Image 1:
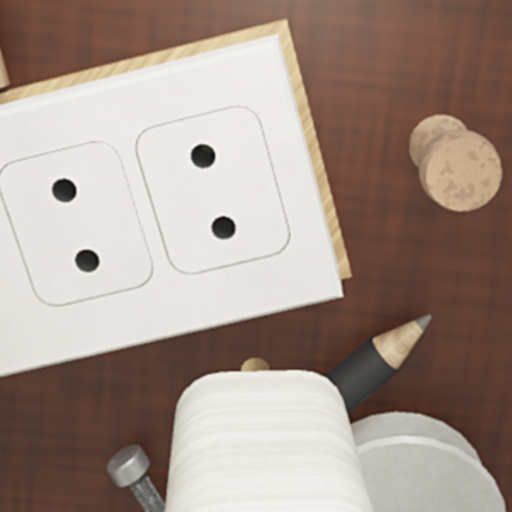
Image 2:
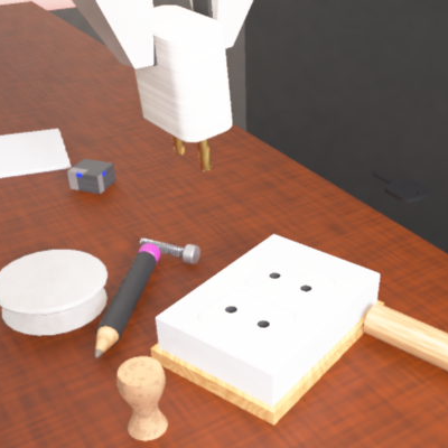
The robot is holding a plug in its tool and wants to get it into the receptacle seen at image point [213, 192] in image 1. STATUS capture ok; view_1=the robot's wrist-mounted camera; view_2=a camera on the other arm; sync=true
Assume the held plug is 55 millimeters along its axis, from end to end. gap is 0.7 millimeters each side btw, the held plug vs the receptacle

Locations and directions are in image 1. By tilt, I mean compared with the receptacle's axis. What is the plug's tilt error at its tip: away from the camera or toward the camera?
The tip is off by 2° away from the camera.
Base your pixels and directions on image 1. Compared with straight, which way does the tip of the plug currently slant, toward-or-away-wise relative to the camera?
Away from the camera
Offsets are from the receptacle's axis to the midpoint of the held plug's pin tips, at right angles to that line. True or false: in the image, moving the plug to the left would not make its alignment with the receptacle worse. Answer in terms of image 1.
True
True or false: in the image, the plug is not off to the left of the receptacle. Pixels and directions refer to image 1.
True
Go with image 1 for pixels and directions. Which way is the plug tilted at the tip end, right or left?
Left
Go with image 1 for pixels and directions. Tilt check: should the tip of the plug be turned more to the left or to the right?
right
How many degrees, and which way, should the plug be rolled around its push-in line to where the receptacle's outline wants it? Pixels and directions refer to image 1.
15° counterclockwise.
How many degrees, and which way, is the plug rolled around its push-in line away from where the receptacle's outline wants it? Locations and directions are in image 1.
15° clockwise.
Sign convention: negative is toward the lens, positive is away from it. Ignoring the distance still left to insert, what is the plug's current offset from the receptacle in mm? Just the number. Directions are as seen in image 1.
12.5
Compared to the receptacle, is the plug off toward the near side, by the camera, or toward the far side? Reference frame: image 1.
Toward the far side, 12.5 mm.
